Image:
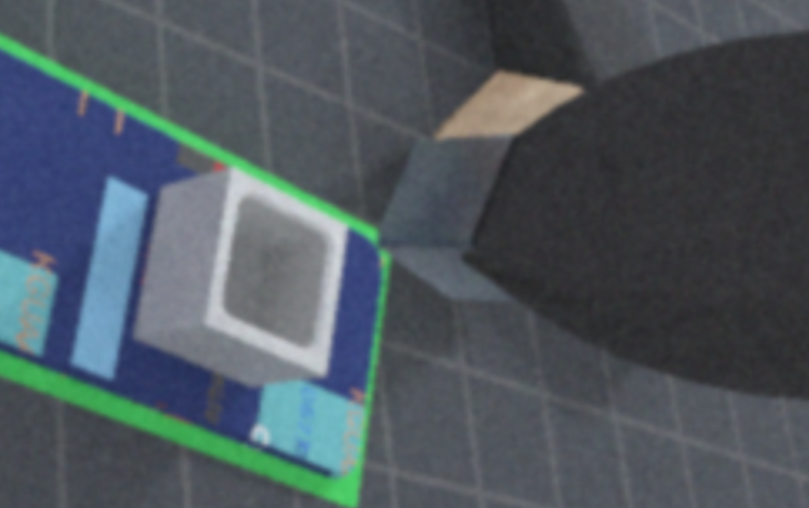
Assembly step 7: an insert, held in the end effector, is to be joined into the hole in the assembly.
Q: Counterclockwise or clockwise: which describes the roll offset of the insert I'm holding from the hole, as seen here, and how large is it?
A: Clockwise, 8°.

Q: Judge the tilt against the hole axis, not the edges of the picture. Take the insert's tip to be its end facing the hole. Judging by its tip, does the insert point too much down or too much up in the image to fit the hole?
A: up

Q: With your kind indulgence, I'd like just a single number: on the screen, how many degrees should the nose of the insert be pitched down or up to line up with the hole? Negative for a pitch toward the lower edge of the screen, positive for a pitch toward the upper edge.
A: -8°

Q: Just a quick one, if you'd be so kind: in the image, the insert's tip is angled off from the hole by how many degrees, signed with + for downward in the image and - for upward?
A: -8°

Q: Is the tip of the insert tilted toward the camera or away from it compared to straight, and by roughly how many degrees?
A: Away from the camera, 9°

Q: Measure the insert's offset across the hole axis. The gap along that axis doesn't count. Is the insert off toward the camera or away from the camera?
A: away from the camera

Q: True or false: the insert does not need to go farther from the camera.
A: True

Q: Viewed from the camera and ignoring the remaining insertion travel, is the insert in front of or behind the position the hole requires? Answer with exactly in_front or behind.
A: behind

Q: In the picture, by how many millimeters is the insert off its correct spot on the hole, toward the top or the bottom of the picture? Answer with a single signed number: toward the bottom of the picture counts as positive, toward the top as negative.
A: -2.0 mm

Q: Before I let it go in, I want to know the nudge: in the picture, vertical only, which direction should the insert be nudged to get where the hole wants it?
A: Down

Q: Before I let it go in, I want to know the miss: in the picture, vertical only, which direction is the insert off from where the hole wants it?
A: Up
